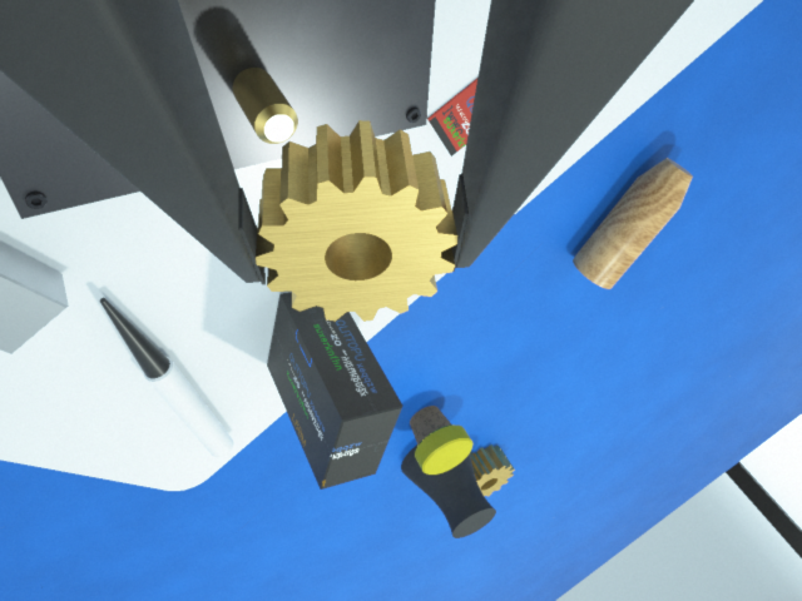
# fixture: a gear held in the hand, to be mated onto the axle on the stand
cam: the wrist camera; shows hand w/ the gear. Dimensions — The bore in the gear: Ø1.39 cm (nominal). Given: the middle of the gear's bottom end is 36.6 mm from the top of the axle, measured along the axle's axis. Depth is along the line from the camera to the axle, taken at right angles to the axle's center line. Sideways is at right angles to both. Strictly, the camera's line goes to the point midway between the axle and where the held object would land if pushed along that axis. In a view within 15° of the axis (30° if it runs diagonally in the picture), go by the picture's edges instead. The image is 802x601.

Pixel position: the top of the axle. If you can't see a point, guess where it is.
(279, 128)
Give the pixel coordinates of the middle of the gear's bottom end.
(354, 200)
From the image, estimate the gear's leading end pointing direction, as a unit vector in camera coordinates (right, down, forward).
[-0.10, -0.75, 0.65]
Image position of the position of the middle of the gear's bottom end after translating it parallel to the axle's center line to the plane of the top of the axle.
(298, 118)
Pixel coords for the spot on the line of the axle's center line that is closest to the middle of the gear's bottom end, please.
(332, 212)
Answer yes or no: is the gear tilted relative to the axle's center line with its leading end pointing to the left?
no
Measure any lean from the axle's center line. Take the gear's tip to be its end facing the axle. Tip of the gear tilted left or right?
Right
